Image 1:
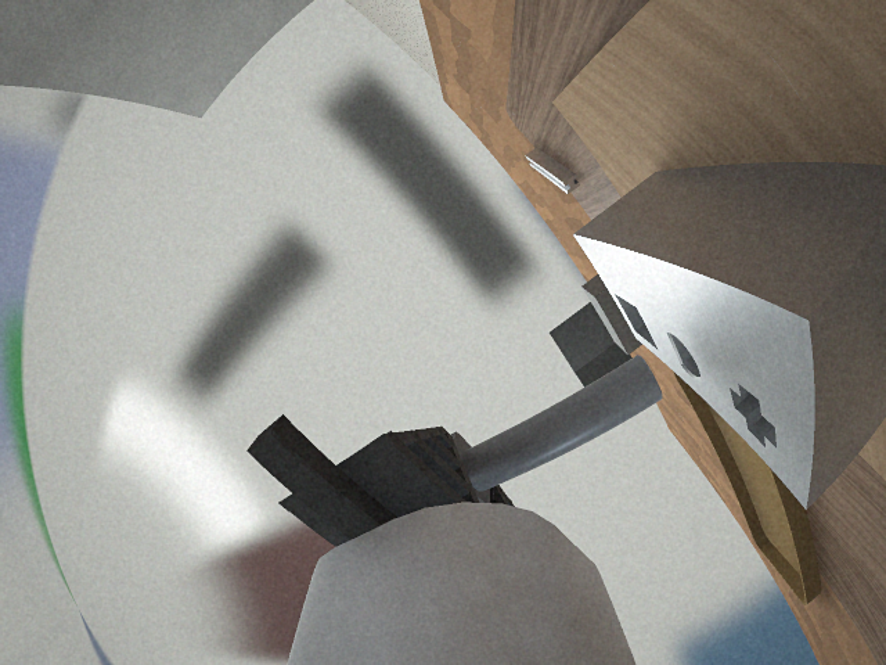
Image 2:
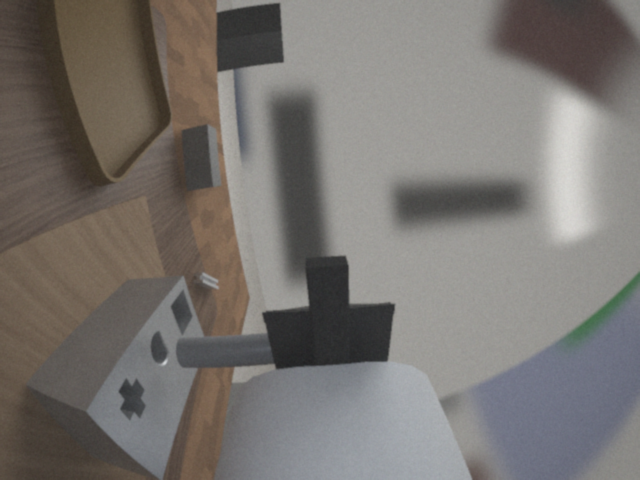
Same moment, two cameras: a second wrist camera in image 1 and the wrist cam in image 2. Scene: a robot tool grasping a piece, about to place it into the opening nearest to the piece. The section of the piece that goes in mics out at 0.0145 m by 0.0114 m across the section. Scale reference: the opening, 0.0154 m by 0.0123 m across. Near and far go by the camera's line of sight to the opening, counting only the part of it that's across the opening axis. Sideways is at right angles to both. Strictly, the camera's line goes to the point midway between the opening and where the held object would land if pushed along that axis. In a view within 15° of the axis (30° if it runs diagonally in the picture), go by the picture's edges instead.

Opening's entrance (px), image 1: (683,356)
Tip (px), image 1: (651,376)
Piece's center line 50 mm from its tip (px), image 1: (503,457)
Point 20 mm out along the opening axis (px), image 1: (629,398)
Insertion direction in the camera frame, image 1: [0.77, -0.58, -0.26]
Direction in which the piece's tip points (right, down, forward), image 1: [0.79, -0.52, -0.32]
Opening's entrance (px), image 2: (160,348)
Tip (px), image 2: (181,352)
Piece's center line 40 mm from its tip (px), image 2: (266,348)
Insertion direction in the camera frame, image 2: [-0.99, 0.11, -0.08]
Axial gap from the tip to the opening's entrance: 11.4 mm
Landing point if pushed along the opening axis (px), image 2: (161,351)
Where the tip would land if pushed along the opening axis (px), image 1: (681,352)
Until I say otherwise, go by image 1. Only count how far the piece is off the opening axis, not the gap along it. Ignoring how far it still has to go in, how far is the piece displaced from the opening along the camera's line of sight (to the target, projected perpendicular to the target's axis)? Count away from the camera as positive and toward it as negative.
-1.4 mm
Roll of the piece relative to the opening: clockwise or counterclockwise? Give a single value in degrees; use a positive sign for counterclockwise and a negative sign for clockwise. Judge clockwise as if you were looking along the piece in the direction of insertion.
-0.1
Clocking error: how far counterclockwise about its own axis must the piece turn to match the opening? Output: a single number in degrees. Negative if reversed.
+0.1
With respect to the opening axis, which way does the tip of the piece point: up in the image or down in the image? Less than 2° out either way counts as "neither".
Down
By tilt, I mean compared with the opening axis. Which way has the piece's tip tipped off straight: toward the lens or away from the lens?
Toward the lens, by 2.0°.
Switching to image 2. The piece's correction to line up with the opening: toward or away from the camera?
Toward
